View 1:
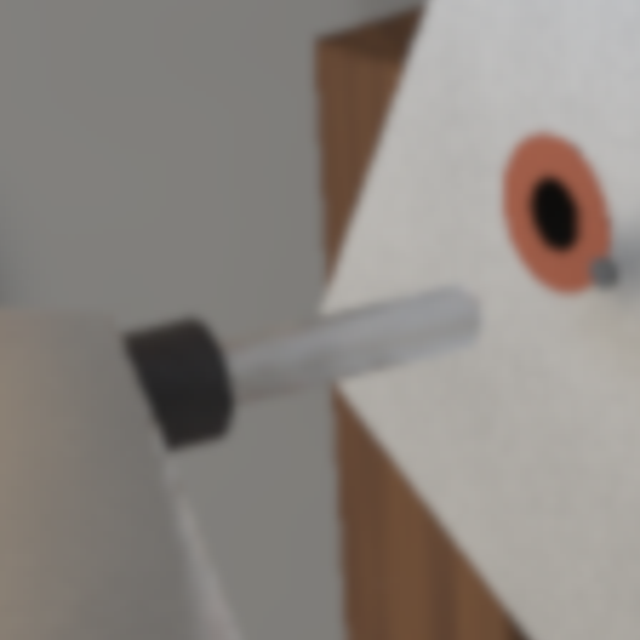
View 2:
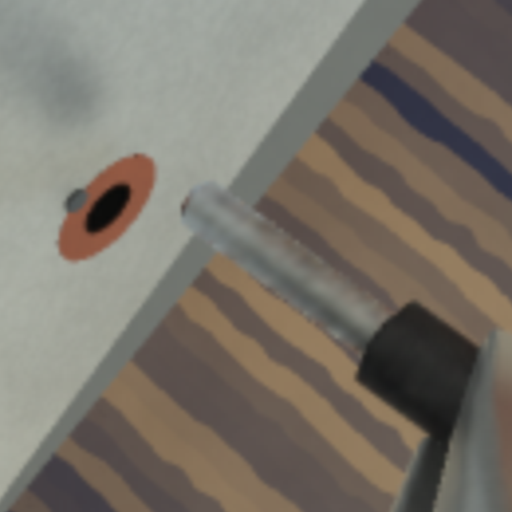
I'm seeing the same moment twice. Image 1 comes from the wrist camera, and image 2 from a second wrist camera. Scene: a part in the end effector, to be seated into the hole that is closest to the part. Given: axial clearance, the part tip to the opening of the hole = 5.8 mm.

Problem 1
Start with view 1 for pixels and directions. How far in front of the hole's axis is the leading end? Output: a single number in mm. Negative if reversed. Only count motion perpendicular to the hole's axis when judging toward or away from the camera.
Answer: -3.0
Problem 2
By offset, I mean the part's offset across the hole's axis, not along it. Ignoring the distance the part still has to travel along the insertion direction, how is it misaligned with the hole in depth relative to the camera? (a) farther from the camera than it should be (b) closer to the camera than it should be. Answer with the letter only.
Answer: a
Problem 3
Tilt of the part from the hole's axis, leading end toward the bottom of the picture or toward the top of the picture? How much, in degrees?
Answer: 3° down
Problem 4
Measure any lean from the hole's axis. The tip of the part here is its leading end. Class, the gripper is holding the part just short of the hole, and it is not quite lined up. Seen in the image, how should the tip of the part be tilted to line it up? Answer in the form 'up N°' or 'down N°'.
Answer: up 3°
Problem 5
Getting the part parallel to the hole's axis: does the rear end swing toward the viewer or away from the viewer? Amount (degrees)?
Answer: 5° toward
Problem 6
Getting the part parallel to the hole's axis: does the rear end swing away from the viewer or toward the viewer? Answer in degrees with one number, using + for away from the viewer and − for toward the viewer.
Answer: -5
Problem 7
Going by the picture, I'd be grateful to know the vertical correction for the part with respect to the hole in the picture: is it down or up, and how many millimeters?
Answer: Up, 4.3 mm
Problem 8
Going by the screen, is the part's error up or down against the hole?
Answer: The error is down on the screen.
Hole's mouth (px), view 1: (555, 214)
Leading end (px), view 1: (469, 314)
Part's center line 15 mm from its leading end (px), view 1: (249, 367)
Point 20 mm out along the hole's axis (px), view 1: (280, 292)
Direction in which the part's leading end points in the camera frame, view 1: [0.91, -0.23, 0.34]
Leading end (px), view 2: (192, 198)
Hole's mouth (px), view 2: (107, 208)
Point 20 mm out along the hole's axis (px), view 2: (301, 372)
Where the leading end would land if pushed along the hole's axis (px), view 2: (136, 151)
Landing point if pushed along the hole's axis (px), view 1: (545, 291)
